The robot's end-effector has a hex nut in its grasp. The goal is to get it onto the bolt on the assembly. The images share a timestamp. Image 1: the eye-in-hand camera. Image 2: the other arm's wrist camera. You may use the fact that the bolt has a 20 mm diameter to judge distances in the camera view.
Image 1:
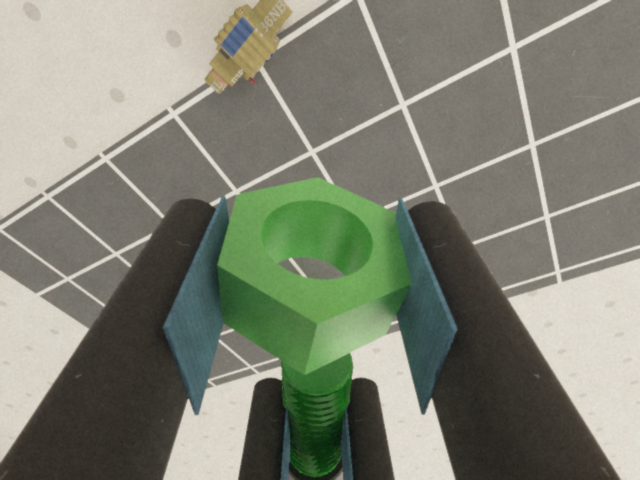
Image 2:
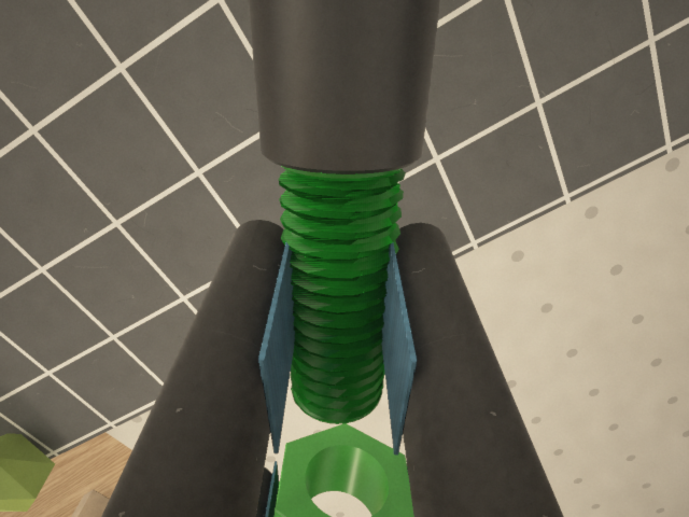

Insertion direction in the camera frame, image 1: [-0.02, 0.81, 0.58]
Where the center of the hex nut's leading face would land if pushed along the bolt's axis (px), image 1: (307,369)
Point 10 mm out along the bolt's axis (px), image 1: (317,335)
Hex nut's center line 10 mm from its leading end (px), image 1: (312,261)
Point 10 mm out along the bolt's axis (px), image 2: (337,418)
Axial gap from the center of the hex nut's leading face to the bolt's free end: 27.8 mm
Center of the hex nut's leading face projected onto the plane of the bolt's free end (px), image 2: (350,398)
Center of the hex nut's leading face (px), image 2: (346,479)
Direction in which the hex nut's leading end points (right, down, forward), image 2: [0.14, -0.93, -0.33]
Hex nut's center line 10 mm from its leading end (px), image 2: (341,508)
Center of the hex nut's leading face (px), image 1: (306,292)
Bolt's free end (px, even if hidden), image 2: (337,387)
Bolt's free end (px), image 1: (317,359)
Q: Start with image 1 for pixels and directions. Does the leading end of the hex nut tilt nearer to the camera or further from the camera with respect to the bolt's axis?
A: Further
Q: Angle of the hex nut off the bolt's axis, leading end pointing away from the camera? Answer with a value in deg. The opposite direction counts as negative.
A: 9
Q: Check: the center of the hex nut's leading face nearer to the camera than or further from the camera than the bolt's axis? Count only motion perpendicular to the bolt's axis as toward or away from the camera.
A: Nearer
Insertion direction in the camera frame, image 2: [0.02, -0.88, -0.48]
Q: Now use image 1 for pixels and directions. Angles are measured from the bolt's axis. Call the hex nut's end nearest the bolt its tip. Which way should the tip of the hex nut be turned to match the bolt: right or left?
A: Right
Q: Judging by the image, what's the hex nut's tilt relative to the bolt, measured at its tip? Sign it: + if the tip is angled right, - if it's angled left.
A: -7°
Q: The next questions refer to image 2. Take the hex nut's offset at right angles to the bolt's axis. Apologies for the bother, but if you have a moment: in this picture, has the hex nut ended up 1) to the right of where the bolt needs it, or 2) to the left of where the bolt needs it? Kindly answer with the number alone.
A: 1
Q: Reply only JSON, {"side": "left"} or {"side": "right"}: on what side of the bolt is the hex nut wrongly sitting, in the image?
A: {"side": "right"}
